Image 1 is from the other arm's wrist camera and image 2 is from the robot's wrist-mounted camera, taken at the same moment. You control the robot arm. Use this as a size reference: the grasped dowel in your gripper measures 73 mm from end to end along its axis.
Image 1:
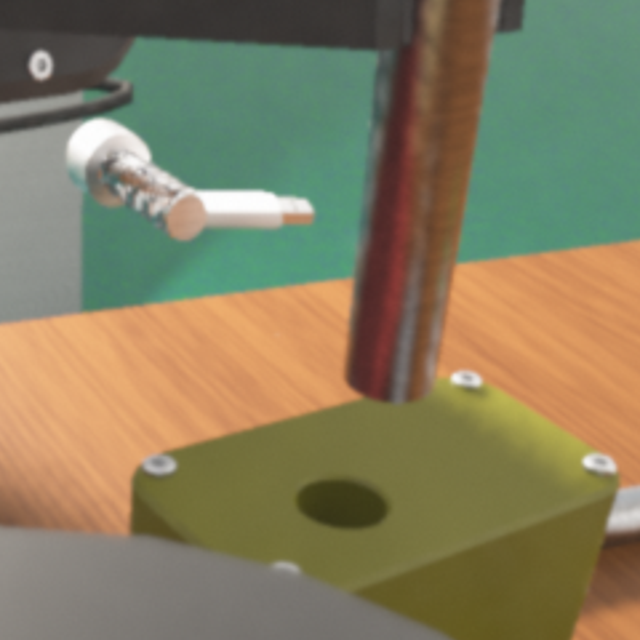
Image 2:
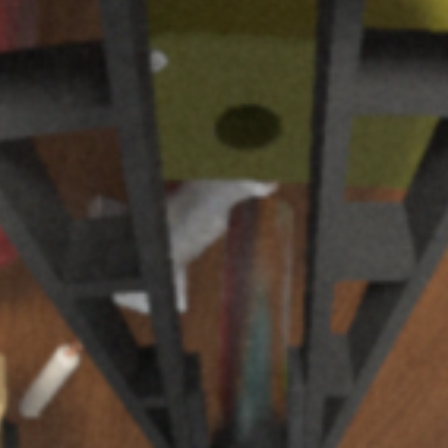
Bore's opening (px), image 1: [342, 500]
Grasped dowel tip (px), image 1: [389, 377]
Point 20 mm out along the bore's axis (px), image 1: [360, 380]
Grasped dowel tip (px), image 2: [260, 215]
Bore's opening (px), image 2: [247, 129]
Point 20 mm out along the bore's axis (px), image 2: [250, 199]
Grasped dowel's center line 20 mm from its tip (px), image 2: [255, 300]
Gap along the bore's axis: 22 mm
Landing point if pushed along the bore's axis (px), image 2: [256, 139]
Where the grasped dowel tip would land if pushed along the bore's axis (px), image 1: [367, 506]

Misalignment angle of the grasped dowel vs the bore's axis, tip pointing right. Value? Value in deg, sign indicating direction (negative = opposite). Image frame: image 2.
6

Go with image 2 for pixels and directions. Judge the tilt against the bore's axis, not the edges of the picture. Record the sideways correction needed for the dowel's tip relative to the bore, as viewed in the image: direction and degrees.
Left, 6°

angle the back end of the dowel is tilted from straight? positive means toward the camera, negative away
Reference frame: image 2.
-2°

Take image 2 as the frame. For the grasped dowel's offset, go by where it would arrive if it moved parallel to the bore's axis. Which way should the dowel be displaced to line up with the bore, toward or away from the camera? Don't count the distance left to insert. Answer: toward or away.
toward

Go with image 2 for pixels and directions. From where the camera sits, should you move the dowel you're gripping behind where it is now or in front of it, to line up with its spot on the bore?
In front

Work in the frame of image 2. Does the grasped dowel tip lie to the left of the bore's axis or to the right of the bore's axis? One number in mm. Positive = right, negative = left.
2

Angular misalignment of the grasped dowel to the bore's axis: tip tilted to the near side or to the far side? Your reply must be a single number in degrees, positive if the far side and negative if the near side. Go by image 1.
6
